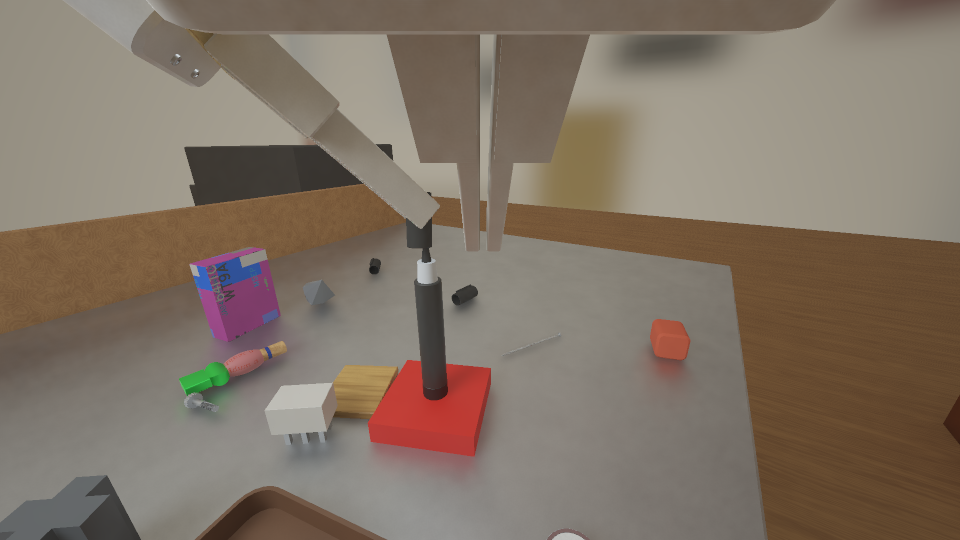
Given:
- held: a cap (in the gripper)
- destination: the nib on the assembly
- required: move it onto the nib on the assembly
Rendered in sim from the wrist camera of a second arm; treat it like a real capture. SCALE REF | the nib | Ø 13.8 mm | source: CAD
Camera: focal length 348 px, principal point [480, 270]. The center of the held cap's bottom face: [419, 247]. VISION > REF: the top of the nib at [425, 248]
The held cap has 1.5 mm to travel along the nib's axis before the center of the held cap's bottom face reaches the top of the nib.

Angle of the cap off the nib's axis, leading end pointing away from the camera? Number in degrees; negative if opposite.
-9.0

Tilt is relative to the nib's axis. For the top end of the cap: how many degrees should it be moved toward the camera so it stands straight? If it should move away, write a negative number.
+9.0°

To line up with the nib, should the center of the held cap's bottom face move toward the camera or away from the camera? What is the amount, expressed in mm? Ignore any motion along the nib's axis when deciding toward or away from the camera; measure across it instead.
Unclear from this view: somewhere between 1.0 mm toward and 9.0 mm away. I'd look again from closer, or from another side.

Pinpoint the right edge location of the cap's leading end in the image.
[432, 246]

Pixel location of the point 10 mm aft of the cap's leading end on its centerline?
[419, 231]

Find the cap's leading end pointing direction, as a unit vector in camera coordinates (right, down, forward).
[-0.02, 0.98, 0.19]

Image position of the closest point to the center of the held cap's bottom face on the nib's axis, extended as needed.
[425, 246]

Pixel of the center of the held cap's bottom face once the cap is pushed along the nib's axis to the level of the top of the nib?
[419, 249]
